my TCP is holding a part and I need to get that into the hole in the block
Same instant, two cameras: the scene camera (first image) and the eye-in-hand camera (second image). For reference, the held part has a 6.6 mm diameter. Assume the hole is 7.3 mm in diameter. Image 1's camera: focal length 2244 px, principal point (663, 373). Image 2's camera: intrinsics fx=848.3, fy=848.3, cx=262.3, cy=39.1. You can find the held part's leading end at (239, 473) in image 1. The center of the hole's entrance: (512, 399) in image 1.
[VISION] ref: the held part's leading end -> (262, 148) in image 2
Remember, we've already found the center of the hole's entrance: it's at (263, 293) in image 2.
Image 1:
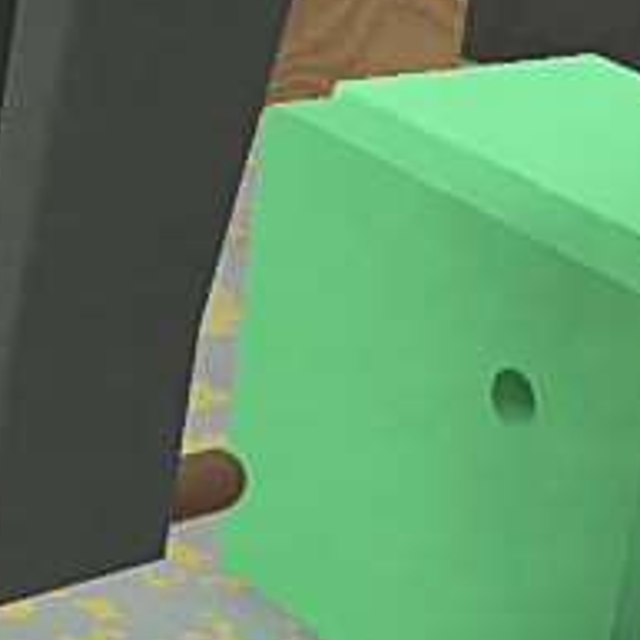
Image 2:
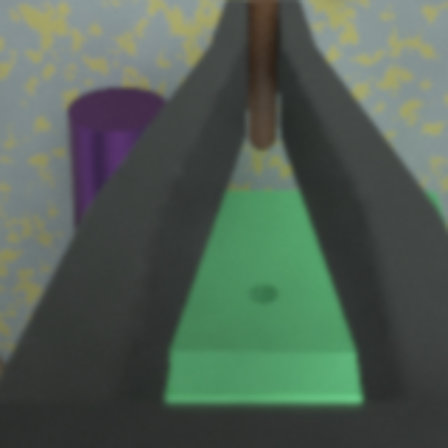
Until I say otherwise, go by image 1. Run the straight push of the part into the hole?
Yes. It's lined up and straight, so push it straight in.

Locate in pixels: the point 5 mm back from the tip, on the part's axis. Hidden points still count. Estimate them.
(200, 484)

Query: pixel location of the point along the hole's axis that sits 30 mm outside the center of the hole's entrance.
(310, 451)

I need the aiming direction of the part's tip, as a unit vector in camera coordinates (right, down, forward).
[0.67, -0.18, 0.72]

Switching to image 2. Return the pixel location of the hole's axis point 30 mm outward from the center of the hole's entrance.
(263, 185)

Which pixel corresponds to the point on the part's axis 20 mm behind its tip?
(262, 67)

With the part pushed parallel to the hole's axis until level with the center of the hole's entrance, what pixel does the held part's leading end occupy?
(262, 292)

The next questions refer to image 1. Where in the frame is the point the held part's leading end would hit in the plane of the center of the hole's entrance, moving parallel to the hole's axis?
(514, 401)
